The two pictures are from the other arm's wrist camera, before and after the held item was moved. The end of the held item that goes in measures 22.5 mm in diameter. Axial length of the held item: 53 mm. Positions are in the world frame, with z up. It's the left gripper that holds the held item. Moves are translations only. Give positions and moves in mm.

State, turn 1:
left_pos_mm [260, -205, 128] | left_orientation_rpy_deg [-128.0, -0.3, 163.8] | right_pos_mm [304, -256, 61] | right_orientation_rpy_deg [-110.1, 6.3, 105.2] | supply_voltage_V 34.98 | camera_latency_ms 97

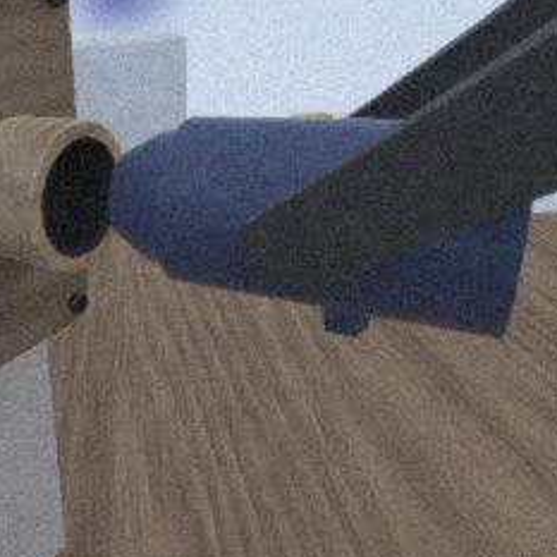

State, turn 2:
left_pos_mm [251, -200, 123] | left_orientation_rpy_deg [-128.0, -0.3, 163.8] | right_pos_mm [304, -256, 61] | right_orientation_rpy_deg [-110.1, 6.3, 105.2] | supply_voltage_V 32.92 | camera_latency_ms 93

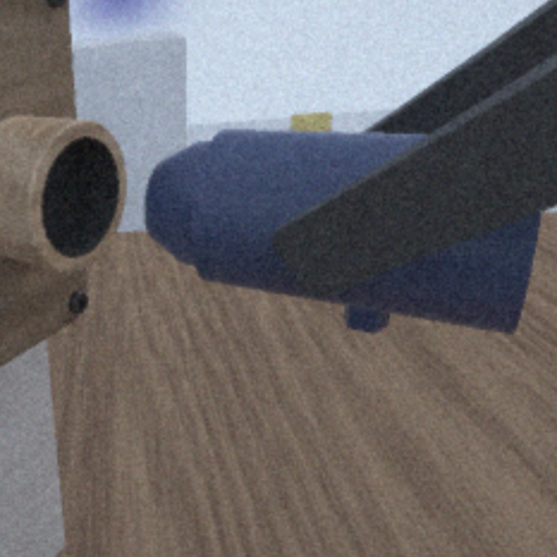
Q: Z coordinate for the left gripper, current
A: 123
